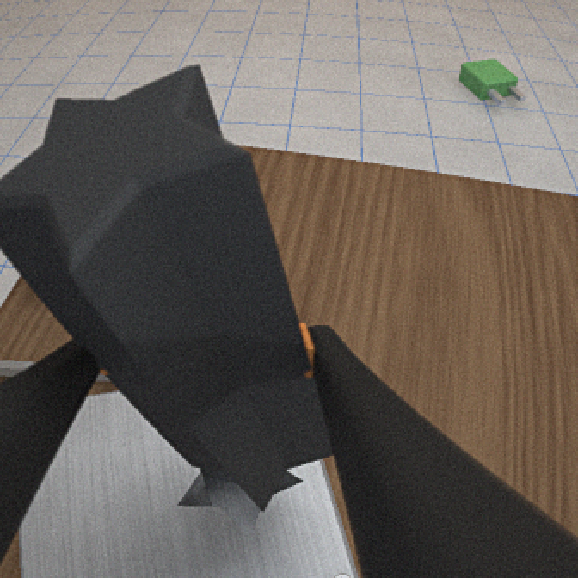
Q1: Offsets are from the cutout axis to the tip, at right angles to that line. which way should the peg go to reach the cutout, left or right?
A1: left
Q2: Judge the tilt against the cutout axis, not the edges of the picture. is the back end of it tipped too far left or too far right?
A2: left
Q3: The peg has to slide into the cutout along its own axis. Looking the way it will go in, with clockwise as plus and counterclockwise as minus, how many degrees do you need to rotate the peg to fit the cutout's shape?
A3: -11°
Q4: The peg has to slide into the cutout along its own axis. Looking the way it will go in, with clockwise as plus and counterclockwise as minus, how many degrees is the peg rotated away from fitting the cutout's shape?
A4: +11°
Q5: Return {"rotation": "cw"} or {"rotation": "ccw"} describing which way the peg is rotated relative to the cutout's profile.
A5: {"rotation": "cw"}
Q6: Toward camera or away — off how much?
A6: 2.0 mm toward the camera.
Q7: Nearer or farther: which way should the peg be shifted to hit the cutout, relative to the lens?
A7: Farther
